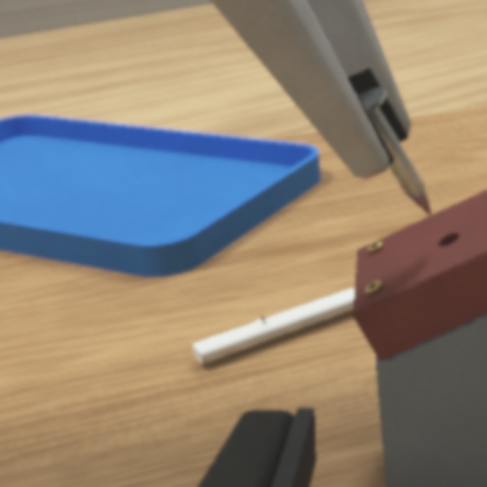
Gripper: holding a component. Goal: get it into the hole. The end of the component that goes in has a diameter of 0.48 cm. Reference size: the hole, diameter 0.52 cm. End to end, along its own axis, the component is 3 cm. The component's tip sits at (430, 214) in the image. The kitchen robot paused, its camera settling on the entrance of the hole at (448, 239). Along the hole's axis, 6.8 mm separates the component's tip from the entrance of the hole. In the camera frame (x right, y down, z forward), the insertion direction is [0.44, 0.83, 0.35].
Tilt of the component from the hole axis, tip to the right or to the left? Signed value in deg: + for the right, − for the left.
3

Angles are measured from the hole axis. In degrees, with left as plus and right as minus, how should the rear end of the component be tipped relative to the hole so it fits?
-3°

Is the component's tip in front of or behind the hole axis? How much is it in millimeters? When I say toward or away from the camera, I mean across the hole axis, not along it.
0.9 mm behind

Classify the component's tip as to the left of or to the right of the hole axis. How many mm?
0.8 mm left

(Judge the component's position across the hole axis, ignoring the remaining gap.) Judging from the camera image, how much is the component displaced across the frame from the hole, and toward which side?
0.8 mm toward the left

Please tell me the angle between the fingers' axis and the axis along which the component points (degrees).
5

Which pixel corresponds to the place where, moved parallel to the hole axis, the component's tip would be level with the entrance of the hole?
(444, 240)
